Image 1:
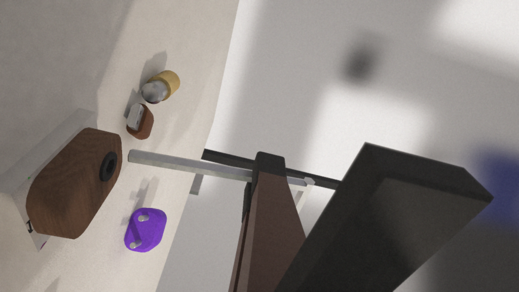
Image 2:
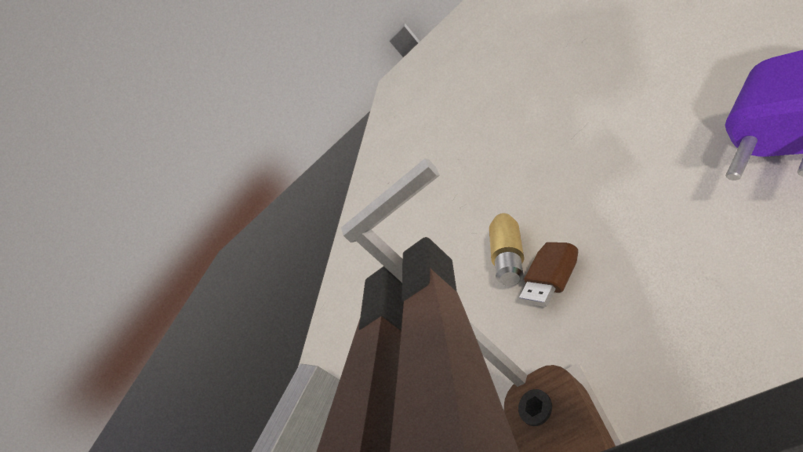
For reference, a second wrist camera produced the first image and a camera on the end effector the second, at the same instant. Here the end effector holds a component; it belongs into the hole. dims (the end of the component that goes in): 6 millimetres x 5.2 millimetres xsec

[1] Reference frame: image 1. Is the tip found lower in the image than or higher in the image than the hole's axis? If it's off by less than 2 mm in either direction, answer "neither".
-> Higher
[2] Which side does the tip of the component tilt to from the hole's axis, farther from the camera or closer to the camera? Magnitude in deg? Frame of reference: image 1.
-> Closer, 3°
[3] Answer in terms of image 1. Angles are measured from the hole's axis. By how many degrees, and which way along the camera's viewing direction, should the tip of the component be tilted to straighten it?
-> 3° away from the camera
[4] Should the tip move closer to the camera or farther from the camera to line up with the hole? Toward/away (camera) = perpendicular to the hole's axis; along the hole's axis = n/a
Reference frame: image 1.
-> Closer
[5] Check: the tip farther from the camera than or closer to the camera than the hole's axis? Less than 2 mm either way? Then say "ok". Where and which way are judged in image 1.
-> Farther
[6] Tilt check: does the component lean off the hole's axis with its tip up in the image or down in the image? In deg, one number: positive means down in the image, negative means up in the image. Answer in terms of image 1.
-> 3
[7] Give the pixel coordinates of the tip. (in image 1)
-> (129, 155)
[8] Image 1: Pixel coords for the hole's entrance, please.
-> (110, 166)
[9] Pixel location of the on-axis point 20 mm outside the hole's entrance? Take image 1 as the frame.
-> (163, 178)
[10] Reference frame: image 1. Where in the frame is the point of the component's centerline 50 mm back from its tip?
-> (247, 175)
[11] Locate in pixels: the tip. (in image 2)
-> (520, 379)
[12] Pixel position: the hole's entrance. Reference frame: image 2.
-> (533, 406)
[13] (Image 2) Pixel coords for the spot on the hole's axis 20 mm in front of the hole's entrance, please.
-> (498, 377)
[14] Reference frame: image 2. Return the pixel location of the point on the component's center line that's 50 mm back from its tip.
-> (425, 291)
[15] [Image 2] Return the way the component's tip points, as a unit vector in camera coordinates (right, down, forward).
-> [0.68, 0.66, 0.34]
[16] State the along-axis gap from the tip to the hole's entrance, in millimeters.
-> 3.7 mm
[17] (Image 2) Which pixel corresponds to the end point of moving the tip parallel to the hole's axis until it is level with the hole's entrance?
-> (526, 384)
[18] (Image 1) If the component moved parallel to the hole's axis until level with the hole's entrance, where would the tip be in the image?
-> (120, 153)
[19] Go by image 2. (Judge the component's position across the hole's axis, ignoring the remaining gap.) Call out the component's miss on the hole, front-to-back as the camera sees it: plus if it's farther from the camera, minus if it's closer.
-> +7.5 mm
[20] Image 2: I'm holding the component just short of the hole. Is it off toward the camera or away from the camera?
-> It's off away from the camera.
